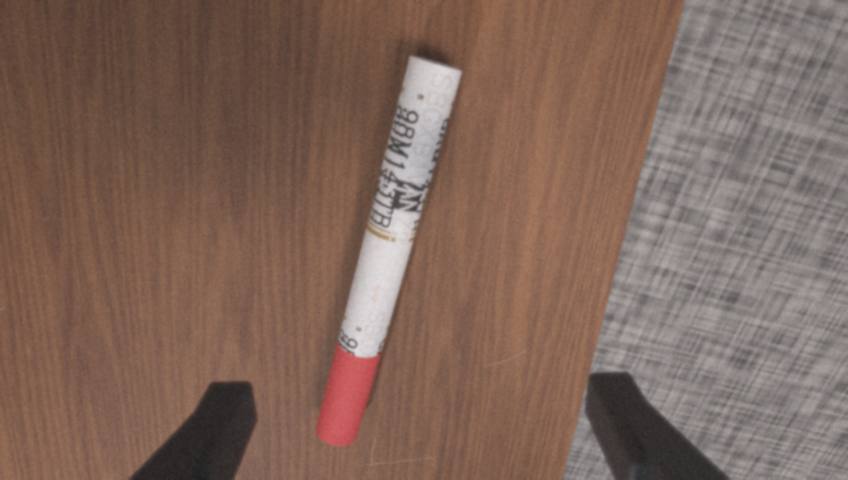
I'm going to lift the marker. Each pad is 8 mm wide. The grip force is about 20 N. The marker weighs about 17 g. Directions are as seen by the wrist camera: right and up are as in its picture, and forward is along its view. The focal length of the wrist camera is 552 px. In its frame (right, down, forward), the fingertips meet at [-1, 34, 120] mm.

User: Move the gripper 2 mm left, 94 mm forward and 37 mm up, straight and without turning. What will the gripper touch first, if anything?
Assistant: The table

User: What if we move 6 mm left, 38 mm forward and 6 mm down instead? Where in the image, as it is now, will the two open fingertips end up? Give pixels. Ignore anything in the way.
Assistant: [273, 384] and [524, 378]

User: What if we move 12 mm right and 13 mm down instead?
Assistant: [312, 462] and [641, 454]

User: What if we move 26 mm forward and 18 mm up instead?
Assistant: [286, 306] and [556, 299]

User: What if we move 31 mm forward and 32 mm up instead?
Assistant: [290, 251] and [552, 246]

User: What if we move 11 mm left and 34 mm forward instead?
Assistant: [254, 365] and [511, 359]
